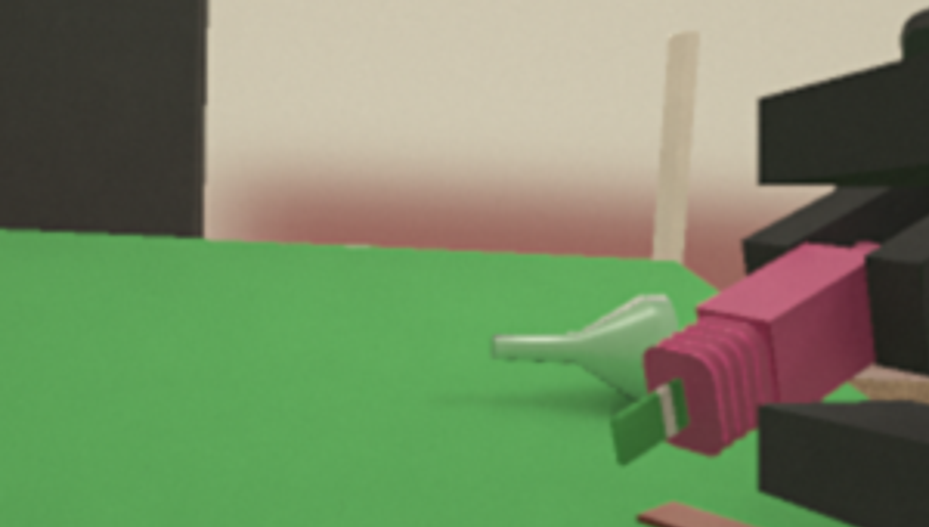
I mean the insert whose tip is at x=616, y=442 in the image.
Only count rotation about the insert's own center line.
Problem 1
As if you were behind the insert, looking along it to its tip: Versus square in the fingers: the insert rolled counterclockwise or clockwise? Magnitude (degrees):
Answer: 0°
